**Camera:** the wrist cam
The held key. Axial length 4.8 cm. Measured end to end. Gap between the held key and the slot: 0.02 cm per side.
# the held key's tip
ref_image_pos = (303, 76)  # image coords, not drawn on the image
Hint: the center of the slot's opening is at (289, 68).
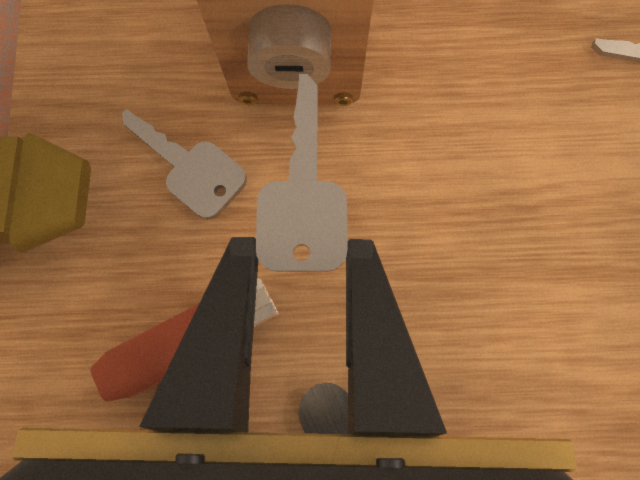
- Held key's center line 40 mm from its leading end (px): (302, 237)
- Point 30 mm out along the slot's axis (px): (285, 179)
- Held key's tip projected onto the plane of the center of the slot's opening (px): (303, 55)

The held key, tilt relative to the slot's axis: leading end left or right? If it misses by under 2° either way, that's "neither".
neither

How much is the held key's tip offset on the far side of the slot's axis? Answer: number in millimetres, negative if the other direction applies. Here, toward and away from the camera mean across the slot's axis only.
-6.4

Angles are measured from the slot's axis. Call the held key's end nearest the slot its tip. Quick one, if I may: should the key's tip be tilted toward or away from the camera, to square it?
Away

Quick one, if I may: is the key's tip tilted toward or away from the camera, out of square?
Toward

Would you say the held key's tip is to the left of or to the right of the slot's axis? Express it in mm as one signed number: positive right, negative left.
+3.7

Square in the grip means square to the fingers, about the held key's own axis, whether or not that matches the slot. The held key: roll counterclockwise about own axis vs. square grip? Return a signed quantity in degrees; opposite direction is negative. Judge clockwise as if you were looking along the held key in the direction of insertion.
0.0
